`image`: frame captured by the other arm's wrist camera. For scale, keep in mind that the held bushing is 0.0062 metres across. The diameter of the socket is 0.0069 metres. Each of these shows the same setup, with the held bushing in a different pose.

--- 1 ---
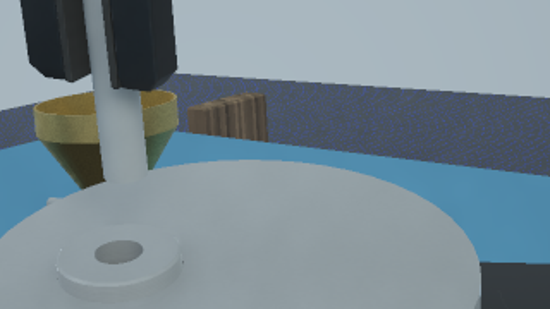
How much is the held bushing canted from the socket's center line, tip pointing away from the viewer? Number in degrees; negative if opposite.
0
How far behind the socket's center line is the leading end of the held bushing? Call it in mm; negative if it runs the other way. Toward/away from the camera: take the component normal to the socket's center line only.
3
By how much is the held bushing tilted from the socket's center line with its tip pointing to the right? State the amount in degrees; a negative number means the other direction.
0
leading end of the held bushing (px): (126, 174)

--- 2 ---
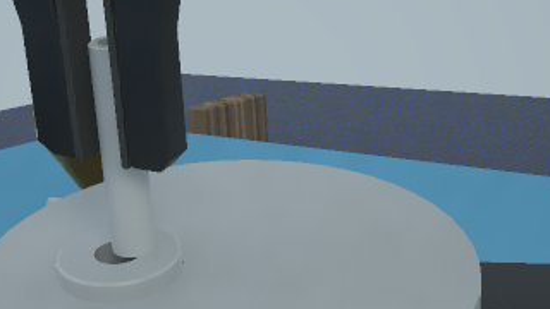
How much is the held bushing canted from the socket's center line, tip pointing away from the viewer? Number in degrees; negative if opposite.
0
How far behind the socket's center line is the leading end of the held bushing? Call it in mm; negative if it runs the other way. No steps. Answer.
1
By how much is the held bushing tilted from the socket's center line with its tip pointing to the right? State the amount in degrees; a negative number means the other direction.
0
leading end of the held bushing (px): (134, 246)

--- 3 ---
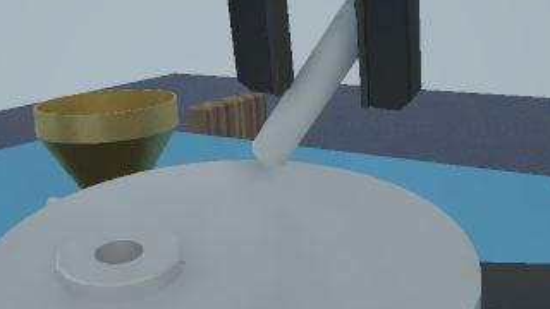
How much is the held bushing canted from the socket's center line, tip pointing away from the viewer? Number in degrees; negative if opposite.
21
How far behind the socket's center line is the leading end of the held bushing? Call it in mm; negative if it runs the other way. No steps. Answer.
23
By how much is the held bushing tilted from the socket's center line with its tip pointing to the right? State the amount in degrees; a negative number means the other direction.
-28
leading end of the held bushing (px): (268, 152)

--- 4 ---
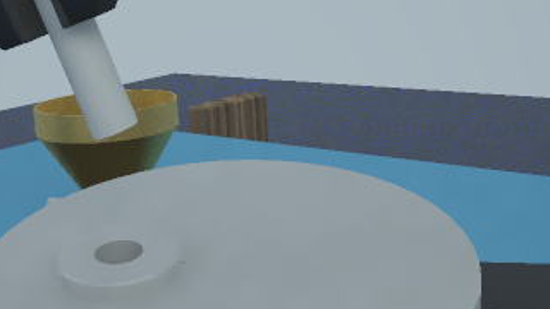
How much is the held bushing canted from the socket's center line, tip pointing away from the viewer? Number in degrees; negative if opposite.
-13
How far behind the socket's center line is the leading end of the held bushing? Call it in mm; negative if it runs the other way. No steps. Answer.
-3
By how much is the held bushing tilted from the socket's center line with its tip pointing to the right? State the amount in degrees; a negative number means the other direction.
16
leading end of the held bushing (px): (115, 130)

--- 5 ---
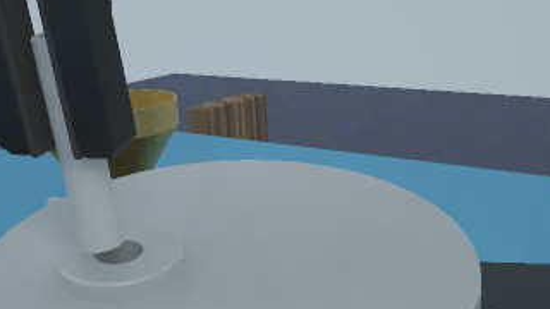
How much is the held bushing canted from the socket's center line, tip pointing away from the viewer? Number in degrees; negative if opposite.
-4
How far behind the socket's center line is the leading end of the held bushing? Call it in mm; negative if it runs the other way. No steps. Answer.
0
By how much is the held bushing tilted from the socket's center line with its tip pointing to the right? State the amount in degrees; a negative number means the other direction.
6
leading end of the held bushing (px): (102, 243)

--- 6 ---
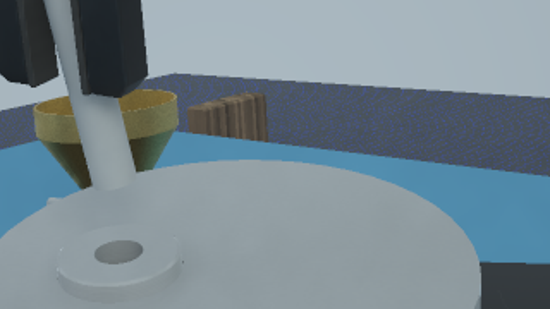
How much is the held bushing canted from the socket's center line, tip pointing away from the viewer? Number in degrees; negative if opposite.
-6
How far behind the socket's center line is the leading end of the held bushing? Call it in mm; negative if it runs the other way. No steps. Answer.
1
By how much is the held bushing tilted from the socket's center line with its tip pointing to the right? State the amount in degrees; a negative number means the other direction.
7
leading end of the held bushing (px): (115, 181)

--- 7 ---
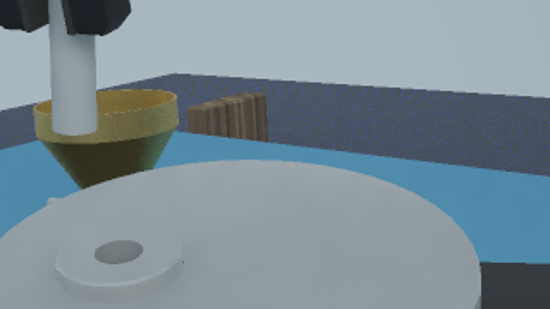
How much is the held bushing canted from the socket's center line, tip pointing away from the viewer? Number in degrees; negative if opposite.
-3
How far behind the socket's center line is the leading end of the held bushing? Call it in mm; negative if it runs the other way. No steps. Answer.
7
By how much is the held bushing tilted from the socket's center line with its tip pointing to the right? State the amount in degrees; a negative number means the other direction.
-6
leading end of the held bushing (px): (74, 128)

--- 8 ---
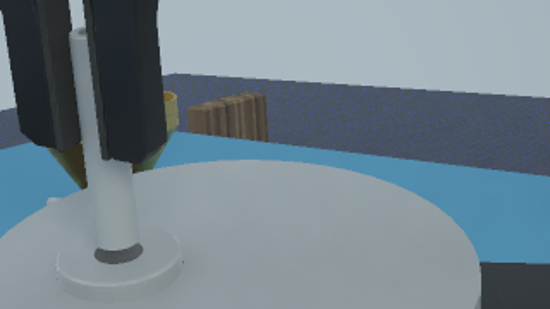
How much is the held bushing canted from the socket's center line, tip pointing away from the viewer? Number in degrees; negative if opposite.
0
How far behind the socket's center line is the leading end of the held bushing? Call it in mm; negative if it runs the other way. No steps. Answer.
0
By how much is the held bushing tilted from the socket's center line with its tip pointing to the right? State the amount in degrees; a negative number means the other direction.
0
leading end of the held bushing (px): (117, 239)
